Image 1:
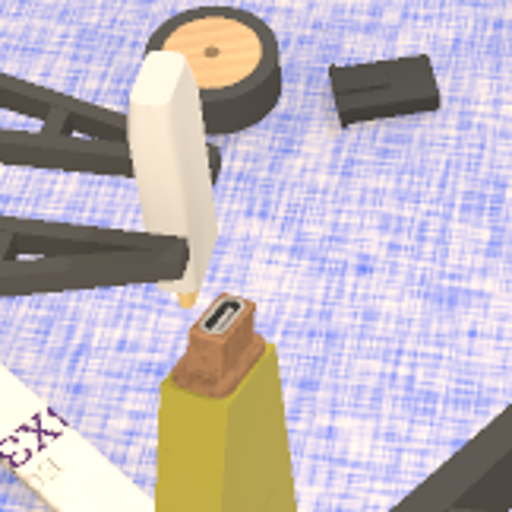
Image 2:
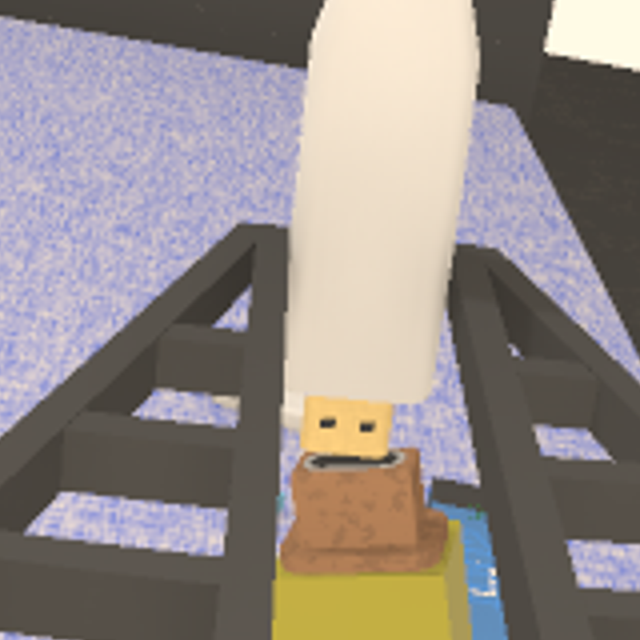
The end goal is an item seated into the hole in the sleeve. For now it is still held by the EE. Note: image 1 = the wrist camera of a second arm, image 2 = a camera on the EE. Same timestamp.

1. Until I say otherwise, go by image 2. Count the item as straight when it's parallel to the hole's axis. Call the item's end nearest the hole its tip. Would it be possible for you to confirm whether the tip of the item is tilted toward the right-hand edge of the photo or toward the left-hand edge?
It is tilted toward the left-hand edge.
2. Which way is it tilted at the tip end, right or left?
left
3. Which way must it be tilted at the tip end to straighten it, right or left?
right
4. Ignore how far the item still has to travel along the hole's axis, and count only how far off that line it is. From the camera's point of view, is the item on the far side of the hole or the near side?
The near side
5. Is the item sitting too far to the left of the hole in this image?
Yes
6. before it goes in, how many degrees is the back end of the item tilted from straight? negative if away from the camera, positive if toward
+5.5°
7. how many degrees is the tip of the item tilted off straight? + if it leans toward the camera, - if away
-5.5°
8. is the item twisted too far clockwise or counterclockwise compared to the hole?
counterclockwise
